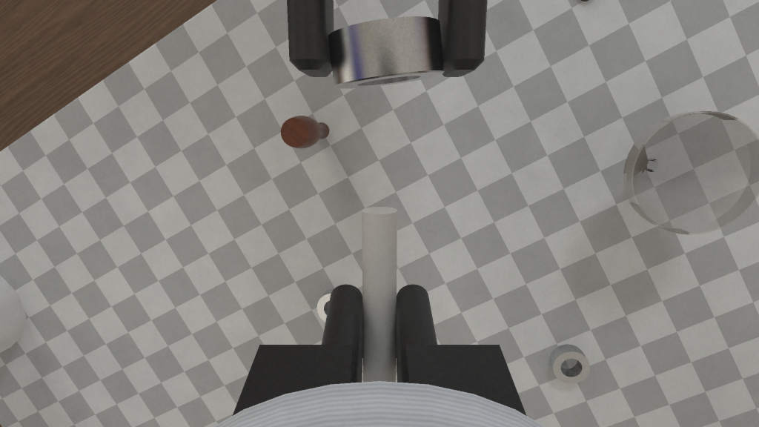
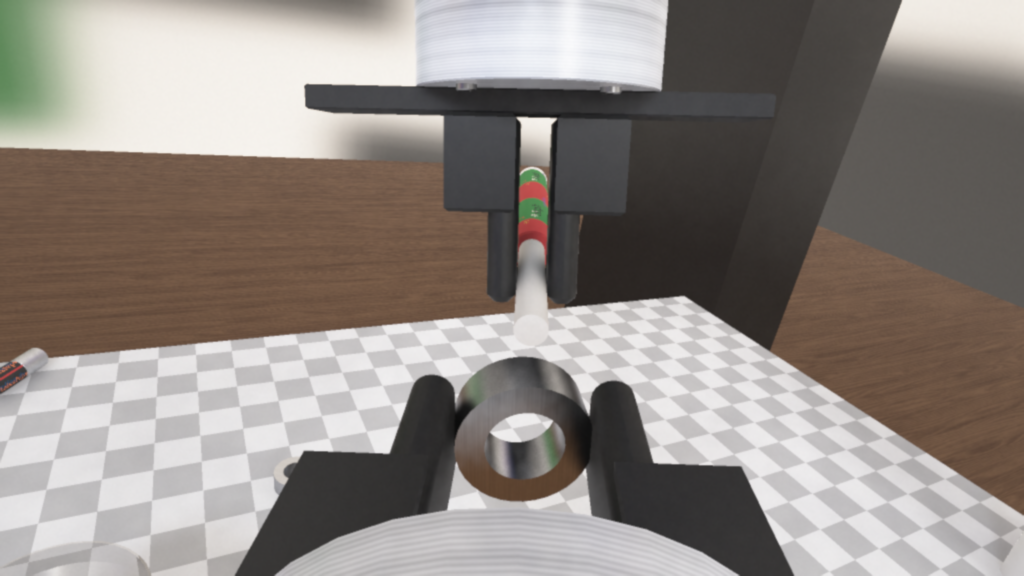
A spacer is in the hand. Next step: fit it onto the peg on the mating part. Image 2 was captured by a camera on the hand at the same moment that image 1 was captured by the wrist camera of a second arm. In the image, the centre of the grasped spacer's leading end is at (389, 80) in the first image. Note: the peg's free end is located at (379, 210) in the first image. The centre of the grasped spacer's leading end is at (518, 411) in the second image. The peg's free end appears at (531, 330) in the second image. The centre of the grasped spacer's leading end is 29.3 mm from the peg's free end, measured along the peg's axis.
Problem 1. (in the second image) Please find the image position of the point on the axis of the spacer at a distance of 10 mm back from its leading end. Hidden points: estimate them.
(524, 444)
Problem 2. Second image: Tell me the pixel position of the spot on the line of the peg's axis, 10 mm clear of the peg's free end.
(530, 351)
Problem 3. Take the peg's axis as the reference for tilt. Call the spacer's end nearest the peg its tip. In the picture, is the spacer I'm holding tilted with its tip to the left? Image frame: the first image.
No
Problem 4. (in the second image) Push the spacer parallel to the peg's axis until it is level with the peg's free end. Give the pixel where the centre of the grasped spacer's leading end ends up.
(521, 340)
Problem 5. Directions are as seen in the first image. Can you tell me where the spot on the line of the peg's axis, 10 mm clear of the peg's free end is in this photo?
(379, 167)
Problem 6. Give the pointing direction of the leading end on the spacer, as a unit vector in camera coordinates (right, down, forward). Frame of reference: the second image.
[-0.09, -0.40, 0.91]
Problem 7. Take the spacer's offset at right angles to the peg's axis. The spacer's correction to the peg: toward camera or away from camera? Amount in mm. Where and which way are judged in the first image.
Toward camera, 3 mm.
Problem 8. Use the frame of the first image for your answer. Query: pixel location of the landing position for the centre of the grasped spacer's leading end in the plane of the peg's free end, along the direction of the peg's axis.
(388, 207)
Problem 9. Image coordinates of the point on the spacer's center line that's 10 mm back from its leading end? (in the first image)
(383, 34)
